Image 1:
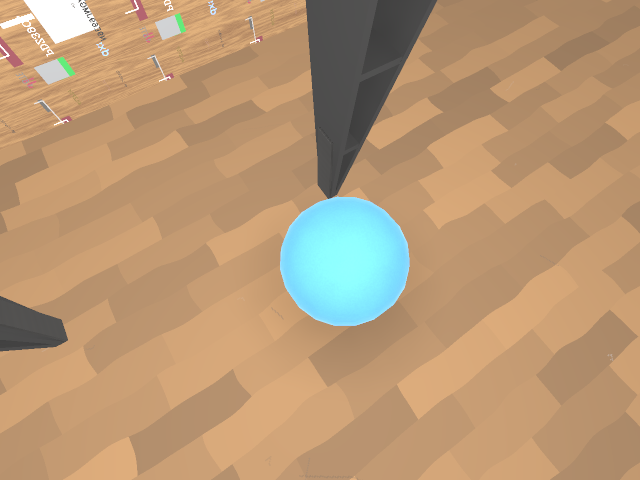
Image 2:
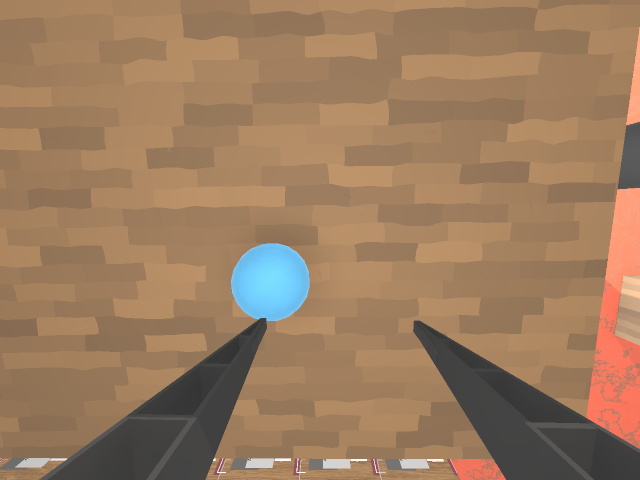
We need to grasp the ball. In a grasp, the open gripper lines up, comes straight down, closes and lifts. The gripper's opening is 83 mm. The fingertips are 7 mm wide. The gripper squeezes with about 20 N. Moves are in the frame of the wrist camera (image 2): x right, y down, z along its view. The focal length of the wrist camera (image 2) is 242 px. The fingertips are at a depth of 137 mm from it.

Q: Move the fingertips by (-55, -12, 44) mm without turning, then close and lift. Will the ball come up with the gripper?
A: No.

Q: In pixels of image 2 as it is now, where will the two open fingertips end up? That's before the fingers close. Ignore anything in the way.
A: (206, 287) and (316, 289)

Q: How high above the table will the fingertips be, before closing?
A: 57 mm

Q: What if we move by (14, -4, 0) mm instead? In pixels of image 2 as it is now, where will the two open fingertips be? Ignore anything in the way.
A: (291, 316) and (438, 318)

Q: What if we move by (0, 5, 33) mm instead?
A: (277, 315) and (395, 317)

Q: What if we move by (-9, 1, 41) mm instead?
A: (266, 305) and (379, 307)

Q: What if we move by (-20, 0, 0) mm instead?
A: (231, 323) and (377, 326)

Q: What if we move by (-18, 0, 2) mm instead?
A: (236, 322) and (380, 324)

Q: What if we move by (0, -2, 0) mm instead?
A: (266, 319) and (413, 321)

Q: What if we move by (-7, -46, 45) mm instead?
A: (271, 241) and (381, 243)

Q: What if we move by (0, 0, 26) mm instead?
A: (275, 310) and (398, 312)
